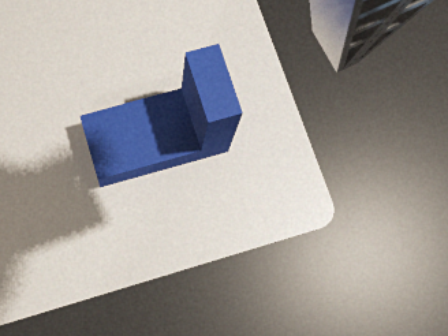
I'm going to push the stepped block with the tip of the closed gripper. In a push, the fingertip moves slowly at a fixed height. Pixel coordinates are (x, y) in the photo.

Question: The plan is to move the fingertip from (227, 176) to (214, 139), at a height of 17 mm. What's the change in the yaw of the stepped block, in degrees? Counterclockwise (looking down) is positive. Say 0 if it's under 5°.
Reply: 17
